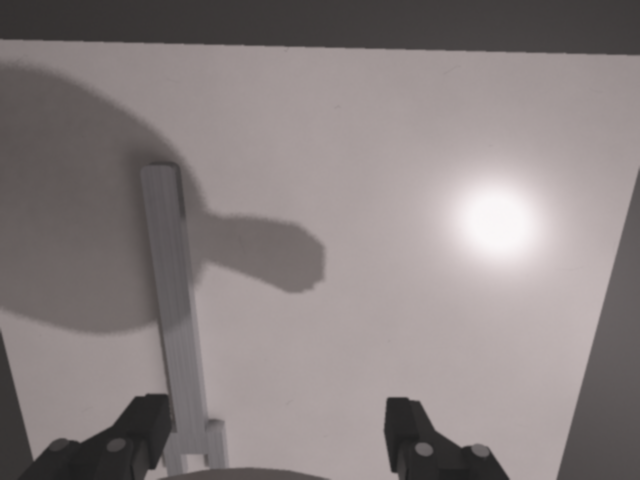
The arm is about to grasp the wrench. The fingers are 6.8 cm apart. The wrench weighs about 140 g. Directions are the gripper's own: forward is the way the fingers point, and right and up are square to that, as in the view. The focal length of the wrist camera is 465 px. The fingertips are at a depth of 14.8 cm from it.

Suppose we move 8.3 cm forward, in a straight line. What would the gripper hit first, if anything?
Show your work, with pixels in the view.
Path of the gripper's tip: (278, 412) to (291, 293)
Height above the table: 6.4 cm to -1.9 cm
After 5.6 cm, a finger hits the wrench at (190, 307).
Answer: The wrench

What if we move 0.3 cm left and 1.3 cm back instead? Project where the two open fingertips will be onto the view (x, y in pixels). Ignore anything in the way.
(148, 442) and (381, 445)

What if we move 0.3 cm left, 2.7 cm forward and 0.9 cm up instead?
(181, 340) and (368, 343)
